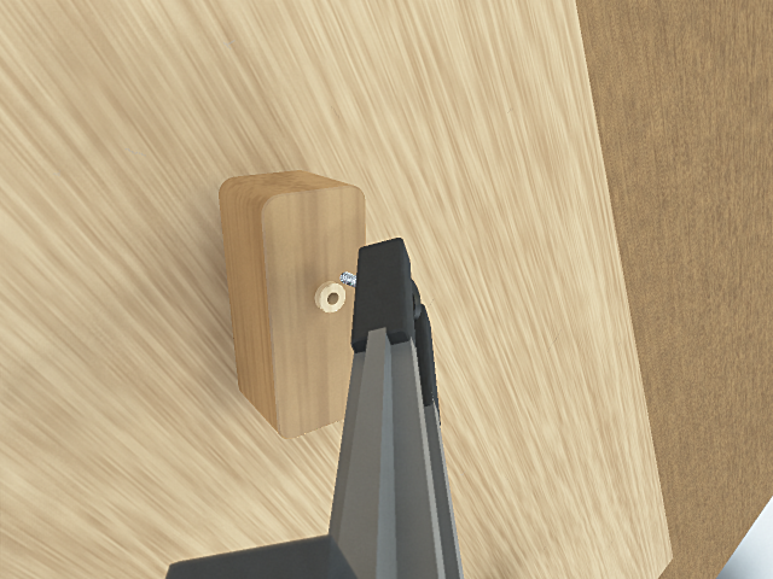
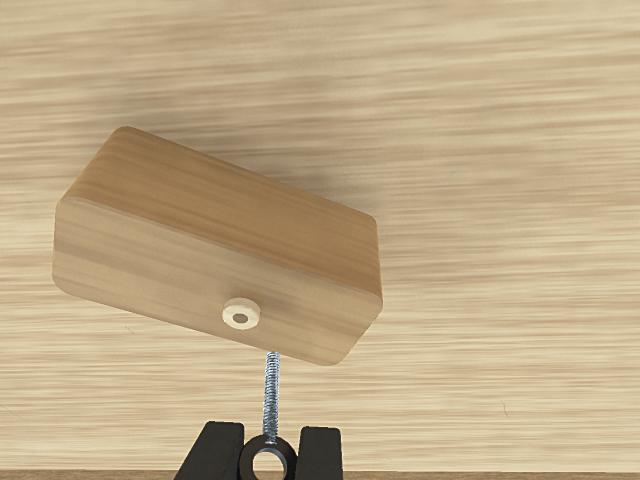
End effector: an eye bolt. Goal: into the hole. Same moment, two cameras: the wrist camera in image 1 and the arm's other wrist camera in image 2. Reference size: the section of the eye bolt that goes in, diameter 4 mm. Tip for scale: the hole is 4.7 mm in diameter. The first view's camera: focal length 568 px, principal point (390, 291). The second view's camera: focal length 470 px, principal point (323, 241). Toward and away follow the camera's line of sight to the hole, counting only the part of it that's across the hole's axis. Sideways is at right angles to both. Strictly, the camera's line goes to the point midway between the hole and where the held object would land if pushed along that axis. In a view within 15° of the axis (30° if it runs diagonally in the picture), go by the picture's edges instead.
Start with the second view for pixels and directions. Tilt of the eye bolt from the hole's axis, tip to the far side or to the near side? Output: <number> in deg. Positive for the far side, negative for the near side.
-1

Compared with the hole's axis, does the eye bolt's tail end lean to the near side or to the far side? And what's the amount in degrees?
far side, 1 deg

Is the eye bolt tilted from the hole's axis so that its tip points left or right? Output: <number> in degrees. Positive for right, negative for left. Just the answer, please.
-5

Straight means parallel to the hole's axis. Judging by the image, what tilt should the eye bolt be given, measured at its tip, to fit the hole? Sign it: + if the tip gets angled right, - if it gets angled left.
5°
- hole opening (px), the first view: (333, 298)
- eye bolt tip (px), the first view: (344, 277)
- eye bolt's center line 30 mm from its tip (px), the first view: (398, 297)
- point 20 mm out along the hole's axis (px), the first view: (364, 317)
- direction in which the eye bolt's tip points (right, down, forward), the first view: [-0.59, -0.22, 0.78]
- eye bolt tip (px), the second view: (273, 354)
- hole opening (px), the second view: (240, 318)
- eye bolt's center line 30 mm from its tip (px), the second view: (268, 462)
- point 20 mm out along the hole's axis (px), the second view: (227, 377)
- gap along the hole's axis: 10 mm
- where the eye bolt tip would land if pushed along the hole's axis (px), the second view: (277, 326)
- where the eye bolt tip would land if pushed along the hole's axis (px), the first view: (329, 269)

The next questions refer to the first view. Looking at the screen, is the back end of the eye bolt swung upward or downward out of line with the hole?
upward

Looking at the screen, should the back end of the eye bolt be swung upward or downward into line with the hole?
downward

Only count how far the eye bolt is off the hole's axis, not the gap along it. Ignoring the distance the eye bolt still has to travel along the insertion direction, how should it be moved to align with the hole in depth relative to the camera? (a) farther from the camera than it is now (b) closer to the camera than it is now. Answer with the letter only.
a

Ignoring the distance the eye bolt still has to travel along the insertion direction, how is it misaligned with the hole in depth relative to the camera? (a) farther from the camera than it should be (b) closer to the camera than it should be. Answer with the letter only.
b
